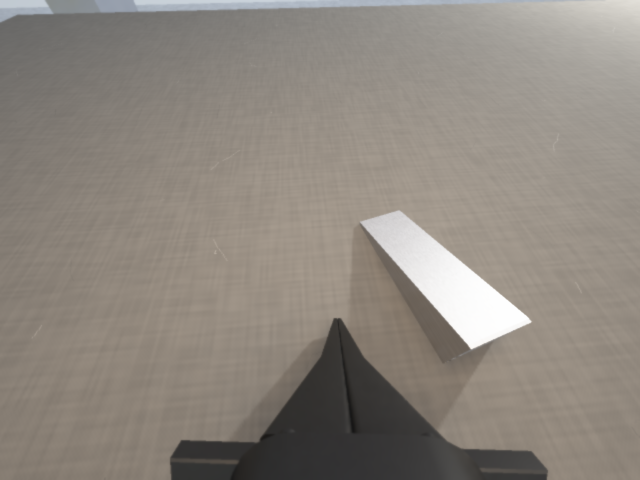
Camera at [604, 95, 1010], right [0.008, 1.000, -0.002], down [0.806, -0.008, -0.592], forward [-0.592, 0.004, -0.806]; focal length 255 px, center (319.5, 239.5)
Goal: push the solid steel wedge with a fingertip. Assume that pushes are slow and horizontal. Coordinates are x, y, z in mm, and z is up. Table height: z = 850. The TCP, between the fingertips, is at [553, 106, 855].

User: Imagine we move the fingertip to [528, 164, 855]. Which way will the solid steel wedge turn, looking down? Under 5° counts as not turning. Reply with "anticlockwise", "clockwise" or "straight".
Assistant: clockwise
